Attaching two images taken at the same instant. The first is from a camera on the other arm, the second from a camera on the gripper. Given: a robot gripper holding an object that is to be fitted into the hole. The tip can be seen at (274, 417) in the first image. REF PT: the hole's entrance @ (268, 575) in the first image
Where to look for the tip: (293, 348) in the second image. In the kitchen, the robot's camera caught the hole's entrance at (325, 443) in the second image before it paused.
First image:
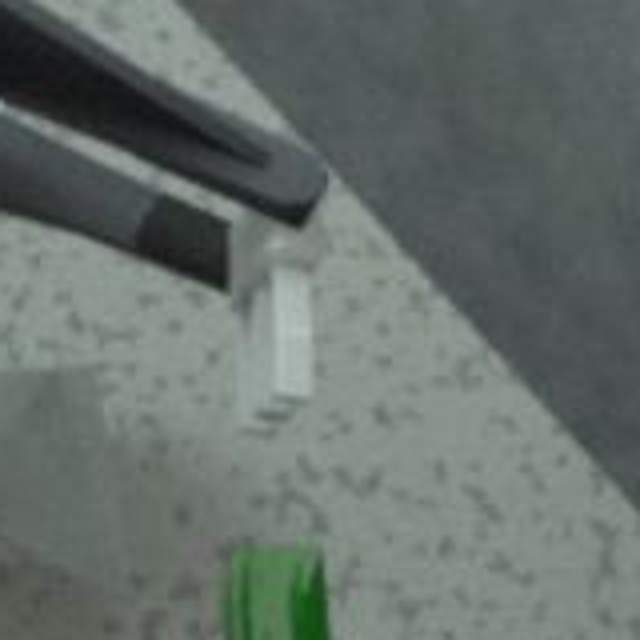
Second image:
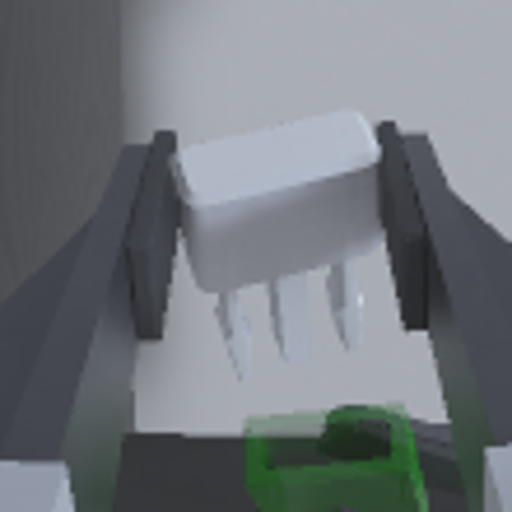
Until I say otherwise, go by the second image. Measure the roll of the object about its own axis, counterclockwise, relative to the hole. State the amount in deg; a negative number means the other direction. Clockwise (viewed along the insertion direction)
16
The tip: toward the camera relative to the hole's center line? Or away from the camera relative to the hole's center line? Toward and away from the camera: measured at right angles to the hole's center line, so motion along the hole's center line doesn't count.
Away
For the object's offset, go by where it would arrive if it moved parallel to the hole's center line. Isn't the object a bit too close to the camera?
No
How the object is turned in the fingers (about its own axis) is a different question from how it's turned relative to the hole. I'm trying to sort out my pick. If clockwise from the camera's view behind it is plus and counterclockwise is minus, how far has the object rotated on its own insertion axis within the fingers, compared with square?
-15°
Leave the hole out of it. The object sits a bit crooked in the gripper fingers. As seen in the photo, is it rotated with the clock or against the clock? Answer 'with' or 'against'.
against
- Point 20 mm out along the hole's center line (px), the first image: (259, 437)
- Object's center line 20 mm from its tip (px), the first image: (274, 291)
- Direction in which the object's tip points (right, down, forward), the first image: [0.04, 0.86, -0.50]
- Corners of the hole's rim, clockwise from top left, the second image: (259, 429), (389, 416), (393, 457), (260, 469)
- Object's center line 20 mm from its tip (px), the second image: (283, 251)
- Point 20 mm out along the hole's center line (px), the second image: (301, 376)
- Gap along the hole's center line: 23 mm
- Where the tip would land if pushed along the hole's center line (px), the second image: (321, 429)
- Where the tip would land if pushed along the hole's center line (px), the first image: (286, 575)
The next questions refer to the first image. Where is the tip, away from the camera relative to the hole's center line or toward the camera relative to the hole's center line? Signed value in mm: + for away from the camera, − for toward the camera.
1
